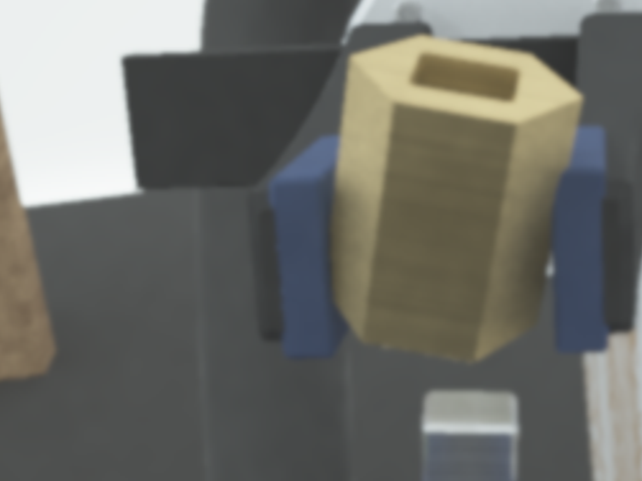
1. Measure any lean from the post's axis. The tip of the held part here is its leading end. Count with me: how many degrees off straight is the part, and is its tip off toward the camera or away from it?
9 degrees, away from the camera.

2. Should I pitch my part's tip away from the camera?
No.

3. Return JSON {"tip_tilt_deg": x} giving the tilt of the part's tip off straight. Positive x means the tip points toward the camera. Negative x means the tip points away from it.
{"tip_tilt_deg": -9}

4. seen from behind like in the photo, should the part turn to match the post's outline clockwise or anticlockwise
anticlockwise

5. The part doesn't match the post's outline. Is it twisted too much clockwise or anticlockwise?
clockwise

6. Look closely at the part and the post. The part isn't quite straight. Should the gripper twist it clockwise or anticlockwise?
anticlockwise

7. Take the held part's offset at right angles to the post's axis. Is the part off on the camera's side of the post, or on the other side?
the other side

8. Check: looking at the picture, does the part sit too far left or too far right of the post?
Too far left

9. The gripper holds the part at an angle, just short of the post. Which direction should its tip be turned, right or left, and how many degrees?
Right, 7 degrees

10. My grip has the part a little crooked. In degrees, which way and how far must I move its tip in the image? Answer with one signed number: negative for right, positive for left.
-7°

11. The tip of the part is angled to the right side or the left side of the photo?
It is angled to the left side.
